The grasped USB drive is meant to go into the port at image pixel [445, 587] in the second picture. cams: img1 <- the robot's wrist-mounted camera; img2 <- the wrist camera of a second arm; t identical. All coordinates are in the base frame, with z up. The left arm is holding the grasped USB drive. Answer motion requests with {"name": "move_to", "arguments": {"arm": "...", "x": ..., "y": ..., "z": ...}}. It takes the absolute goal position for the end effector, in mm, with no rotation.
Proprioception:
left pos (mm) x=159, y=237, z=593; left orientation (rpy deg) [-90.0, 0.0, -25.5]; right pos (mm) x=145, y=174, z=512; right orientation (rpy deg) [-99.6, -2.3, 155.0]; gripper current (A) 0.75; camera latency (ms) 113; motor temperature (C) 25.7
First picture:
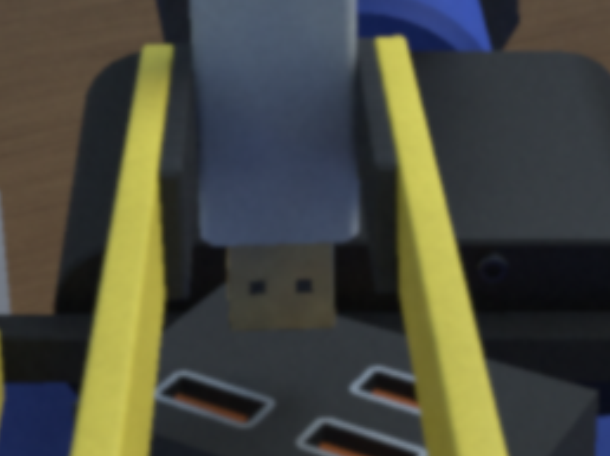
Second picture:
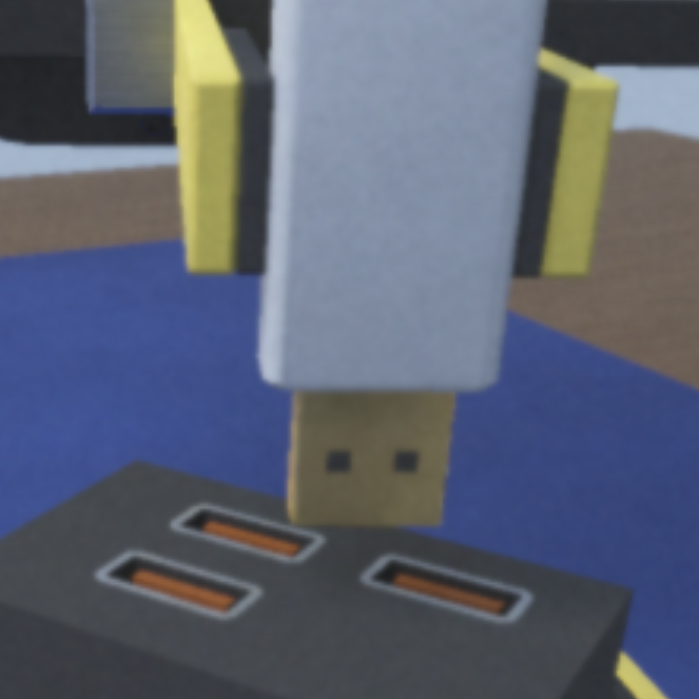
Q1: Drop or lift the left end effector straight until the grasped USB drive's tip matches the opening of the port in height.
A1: {"name": "move_to", "arguments": {"arm": "left", "x": 159, "y": 237, "z": 585}}
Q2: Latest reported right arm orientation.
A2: [-99.6, -2.3, 155.0]
